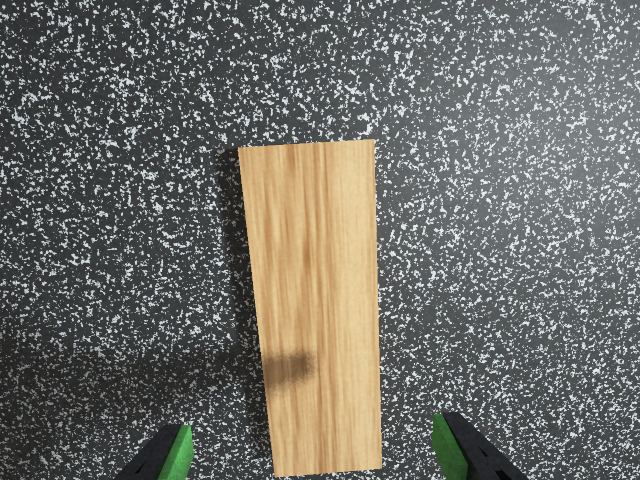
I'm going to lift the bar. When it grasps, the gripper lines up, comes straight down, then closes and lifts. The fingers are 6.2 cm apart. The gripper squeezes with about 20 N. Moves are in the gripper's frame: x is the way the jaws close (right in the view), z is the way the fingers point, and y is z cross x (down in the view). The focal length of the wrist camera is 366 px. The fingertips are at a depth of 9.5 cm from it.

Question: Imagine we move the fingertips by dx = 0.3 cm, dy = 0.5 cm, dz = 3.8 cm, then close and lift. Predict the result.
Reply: The fingers miss it, and close on air.

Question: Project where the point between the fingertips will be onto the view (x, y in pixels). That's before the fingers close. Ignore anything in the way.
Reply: [319, 366]

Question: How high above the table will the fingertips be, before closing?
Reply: 1.8 cm

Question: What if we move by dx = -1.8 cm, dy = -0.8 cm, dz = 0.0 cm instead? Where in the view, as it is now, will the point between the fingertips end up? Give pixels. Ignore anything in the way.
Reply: [240, 410]
